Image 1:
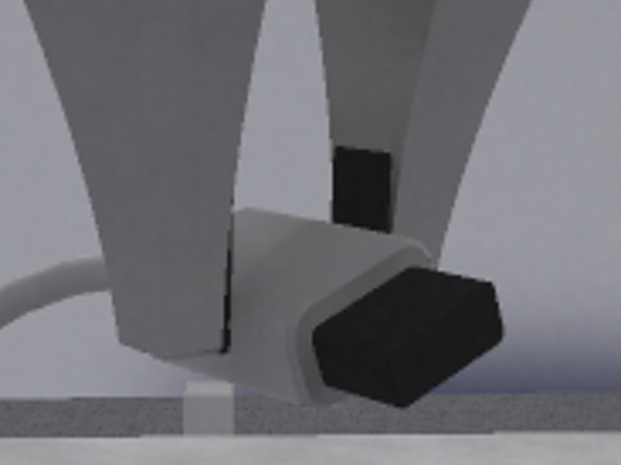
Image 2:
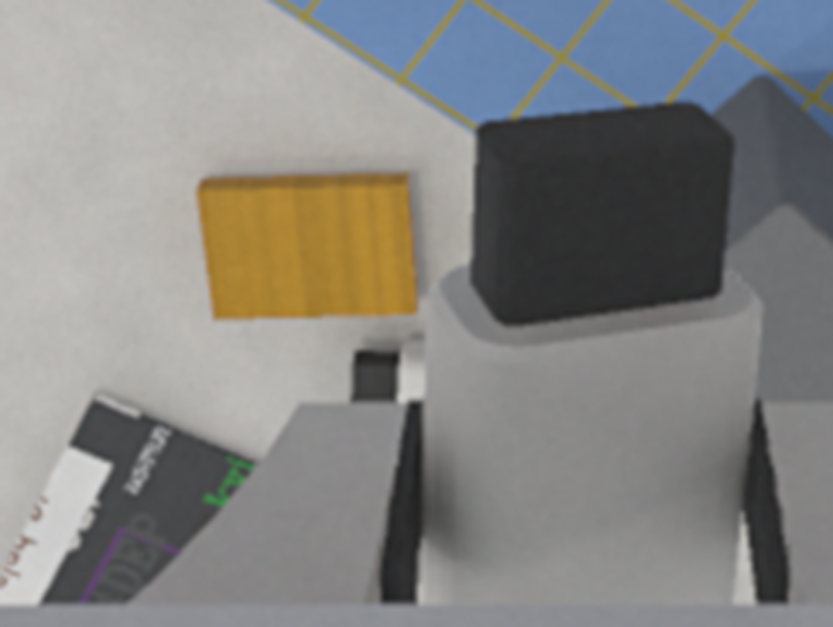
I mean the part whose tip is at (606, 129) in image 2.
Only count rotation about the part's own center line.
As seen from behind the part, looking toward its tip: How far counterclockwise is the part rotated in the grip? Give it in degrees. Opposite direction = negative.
-21.3
